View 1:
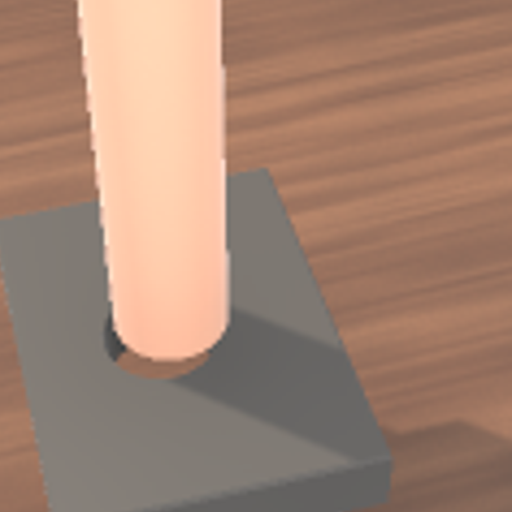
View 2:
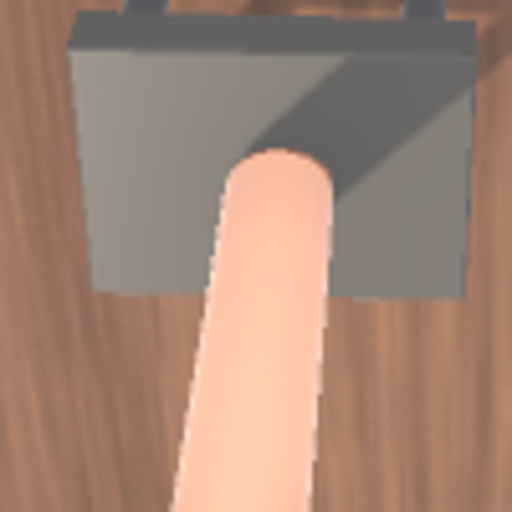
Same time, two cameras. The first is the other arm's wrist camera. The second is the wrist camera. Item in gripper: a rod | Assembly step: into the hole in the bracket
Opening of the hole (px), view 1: x=160, y=333
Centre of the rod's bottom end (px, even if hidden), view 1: x=171, y=322
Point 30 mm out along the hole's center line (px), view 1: x=143, y=117
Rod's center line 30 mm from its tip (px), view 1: x=156, y=103
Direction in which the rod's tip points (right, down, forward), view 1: [0.06, 0.71, 0.70]
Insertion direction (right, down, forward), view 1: [0.06, 0.71, 0.70]
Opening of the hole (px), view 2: x=281, y=193
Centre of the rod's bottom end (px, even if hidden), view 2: x=279, y=191
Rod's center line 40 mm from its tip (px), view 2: x=249, y=443
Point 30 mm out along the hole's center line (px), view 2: x=259, y=371
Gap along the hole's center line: 0.14 cm
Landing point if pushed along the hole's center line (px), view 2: x=280, y=183
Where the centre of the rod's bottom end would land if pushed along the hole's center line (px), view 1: x=171, y=330
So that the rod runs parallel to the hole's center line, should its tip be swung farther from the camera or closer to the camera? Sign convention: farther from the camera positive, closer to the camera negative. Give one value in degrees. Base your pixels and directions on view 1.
0
